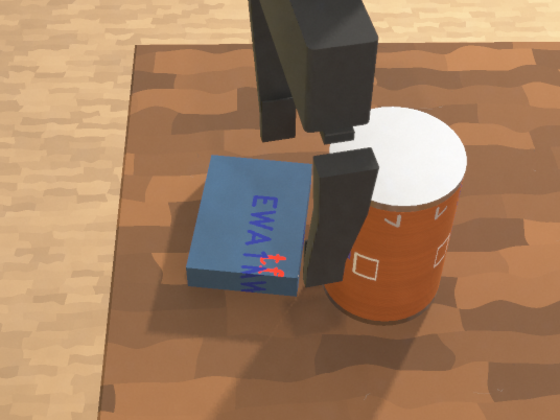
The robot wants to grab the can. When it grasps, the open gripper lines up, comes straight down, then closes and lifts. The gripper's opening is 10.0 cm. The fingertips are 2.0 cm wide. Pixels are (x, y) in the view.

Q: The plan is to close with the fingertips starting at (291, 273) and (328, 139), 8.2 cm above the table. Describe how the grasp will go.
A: A finger catches its edge, and pushes it aside.
